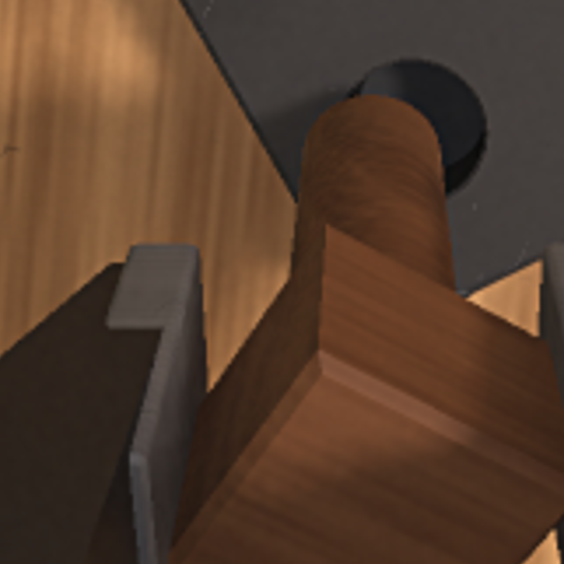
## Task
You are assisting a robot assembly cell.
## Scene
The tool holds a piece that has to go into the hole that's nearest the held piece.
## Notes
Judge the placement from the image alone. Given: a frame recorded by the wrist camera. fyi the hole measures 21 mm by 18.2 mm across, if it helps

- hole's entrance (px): (411, 133)
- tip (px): (371, 157)
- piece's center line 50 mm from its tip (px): (371, 428)
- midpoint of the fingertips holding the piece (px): (371, 332)
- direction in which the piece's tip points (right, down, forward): [0.00, -0.39, 0.92]
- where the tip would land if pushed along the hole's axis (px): (374, 153)
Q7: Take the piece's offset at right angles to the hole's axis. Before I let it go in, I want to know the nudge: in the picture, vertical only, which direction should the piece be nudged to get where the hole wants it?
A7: Up
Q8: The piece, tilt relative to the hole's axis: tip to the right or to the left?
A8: left
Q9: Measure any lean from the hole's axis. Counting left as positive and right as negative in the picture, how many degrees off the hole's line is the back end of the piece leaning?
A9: -6°
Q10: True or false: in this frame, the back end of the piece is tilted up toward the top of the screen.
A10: False
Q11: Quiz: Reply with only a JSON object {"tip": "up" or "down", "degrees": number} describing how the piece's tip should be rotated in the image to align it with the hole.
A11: {"tip": "down", "degrees": 16}
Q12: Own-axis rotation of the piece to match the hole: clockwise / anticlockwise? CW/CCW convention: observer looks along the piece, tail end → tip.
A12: clockwise
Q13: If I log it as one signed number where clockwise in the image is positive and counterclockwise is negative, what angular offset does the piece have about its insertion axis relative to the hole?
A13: -27°
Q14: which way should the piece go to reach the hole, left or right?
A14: right
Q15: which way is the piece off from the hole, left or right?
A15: left
